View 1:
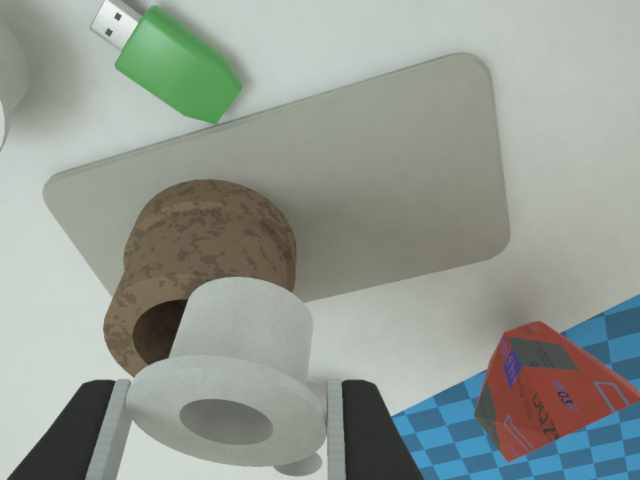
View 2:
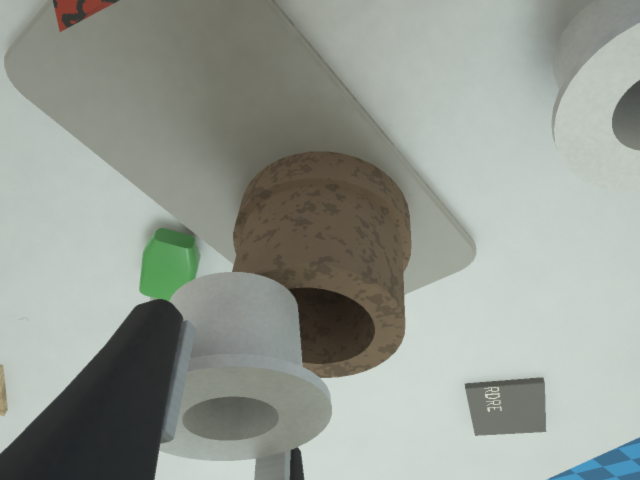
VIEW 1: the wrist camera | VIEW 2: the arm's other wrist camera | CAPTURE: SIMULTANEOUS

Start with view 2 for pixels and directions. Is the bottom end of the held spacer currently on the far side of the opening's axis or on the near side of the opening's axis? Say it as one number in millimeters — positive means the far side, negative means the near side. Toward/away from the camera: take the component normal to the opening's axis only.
-5.2

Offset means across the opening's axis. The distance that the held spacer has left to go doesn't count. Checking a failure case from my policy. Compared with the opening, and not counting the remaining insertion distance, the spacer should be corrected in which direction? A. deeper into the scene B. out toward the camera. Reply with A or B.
A

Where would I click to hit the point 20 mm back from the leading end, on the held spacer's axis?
(231, 417)

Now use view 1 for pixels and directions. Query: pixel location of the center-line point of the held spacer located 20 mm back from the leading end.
(226, 420)

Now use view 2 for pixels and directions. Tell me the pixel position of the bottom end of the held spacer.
(233, 313)

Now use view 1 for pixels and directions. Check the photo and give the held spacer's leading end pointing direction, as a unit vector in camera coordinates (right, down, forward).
[0.10, -0.70, 0.71]

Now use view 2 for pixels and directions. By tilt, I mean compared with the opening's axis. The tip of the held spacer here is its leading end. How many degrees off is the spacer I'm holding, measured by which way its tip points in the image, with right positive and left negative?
-10°

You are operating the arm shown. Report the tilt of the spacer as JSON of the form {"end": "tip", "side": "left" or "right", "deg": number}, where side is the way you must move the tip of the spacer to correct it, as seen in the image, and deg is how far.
{"end": "tip", "side": "right", "deg": 10}

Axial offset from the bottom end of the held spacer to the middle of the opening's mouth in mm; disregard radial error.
3.5 mm

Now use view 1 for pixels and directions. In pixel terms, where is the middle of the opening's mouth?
(194, 343)

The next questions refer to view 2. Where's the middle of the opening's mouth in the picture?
(312, 328)

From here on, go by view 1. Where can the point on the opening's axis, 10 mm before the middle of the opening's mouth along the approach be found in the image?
(184, 384)

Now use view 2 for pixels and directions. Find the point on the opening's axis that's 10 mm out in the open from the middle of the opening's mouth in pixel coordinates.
(307, 373)

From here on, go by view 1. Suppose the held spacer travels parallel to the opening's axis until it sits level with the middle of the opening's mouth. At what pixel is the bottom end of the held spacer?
(251, 306)

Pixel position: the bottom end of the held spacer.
(250, 319)

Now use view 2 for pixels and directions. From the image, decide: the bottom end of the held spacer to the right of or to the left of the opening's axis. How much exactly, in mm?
Left, 15.1 mm

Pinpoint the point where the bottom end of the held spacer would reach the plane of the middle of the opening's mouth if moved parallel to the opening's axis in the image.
(237, 299)

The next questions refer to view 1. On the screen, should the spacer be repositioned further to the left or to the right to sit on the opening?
It should be repositioned further to the left.

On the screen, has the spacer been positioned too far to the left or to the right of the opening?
It has been positioned too far to the right.

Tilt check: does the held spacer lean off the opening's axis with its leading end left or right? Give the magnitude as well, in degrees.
Right, 4 degrees

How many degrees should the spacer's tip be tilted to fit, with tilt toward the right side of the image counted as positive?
-4°

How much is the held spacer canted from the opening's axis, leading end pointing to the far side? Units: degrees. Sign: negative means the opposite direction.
-9

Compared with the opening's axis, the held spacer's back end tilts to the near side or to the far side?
Far side
